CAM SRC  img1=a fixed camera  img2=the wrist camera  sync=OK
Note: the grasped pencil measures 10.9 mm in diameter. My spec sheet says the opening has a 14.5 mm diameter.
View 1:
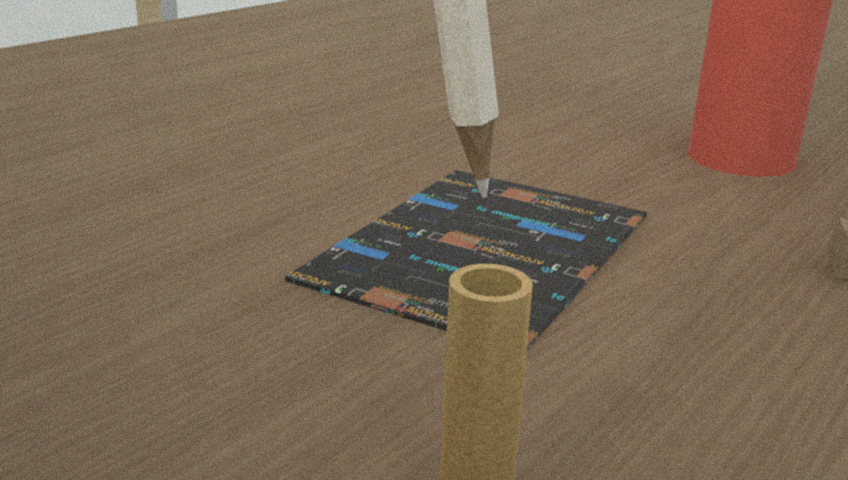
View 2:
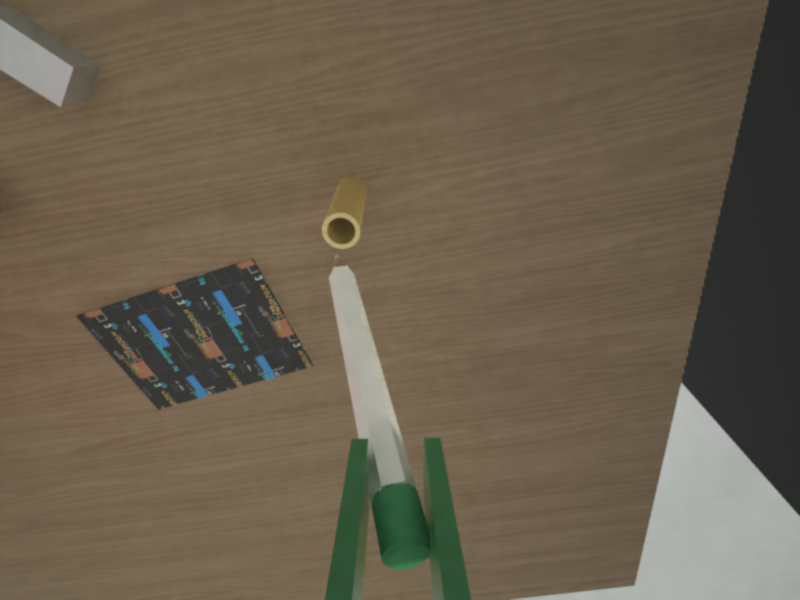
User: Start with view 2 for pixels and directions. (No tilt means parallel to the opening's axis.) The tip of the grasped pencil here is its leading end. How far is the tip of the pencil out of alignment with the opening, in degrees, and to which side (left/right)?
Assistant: 12.0 degrees, left

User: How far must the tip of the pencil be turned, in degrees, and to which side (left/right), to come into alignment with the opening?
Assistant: 12.0 degrees, right

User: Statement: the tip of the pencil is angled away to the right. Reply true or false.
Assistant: false

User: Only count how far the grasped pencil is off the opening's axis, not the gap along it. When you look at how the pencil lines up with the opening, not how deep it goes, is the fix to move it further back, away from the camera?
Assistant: No

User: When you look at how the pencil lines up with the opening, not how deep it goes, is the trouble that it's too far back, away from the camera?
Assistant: Yes

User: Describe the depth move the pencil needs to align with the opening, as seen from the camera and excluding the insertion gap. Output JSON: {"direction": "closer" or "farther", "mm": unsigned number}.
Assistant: {"direction": "closer", "mm": 4.2}
